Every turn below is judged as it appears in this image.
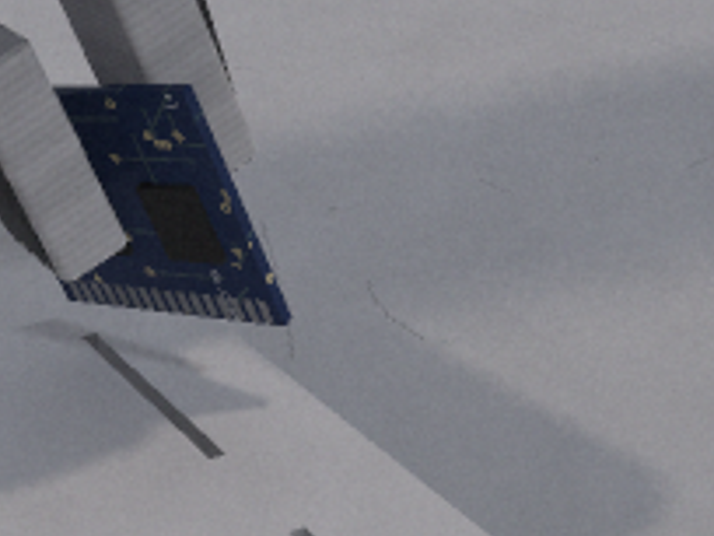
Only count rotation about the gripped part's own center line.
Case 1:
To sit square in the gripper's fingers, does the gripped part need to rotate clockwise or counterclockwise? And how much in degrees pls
clockwise, 26°
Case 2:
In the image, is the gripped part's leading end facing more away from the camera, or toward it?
away
